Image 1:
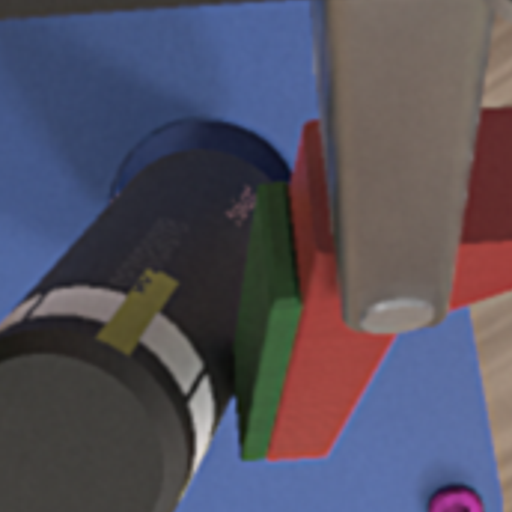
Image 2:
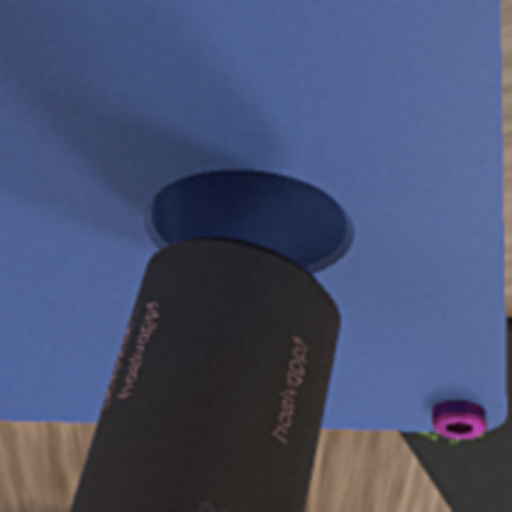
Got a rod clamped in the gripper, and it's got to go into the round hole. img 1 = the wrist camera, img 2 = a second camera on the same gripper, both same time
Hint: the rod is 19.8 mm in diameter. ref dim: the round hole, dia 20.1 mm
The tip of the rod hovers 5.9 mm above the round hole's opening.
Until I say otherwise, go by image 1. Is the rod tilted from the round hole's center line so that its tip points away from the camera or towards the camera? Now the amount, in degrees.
1 degree towards
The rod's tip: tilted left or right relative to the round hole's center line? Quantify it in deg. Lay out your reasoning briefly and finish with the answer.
Tip at (206, 239)
50 mm back along its center line: (72, 433)
If it were straight, that would be at (192, 438)
The difference has a component of 120.5 px left
At about 12.83 px/mm, that's 120.5 / 12.83 = 9.4 mm
Its rear end leans asin(9.4 / 50) = 11° that way, so its tip points right
So: 11 degrees right
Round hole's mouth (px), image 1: (207, 214)
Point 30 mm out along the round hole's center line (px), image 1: (200, 312)
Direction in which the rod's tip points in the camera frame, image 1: [0.25, -0.42, 0.87]
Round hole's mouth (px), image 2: (248, 228)
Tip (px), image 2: (244, 286)
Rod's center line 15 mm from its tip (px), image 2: (207, 432)
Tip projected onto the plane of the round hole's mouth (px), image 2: (247, 232)
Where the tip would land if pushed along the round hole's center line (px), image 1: (207, 222)
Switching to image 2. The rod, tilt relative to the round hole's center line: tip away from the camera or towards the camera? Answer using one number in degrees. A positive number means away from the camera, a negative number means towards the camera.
1
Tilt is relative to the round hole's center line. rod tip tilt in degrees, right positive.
11
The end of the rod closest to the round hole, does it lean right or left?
It leans right.
